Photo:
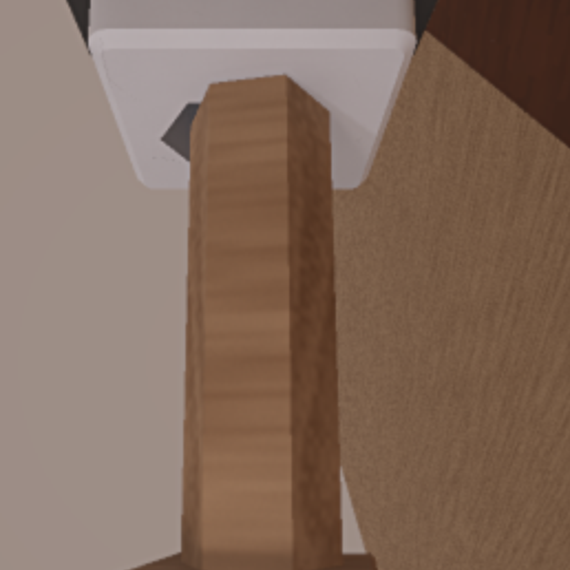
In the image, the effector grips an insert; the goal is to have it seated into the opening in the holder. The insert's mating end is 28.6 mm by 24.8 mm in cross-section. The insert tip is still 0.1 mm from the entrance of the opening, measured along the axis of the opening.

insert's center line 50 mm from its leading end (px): (259, 357)
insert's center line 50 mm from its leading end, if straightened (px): (259, 357)
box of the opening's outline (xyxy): [163, 102, 292, 170]
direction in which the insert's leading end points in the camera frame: [0.00, -0.98, 0.20]
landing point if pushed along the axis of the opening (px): (258, 116)
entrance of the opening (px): (228, 139)

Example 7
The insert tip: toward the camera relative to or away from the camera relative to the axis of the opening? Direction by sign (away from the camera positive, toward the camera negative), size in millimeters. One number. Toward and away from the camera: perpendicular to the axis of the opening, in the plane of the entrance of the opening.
-8.5

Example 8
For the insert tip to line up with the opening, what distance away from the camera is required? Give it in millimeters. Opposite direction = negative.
8.5

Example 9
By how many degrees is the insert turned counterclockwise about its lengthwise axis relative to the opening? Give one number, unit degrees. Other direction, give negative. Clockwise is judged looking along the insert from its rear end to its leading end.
10

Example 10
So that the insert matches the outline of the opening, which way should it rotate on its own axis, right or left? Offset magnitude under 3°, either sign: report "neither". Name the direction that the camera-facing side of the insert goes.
right
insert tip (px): (258, 116)

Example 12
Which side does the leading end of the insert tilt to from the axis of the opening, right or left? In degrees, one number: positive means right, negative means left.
0

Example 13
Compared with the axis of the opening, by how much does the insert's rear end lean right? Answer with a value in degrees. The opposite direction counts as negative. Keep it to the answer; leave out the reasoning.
0
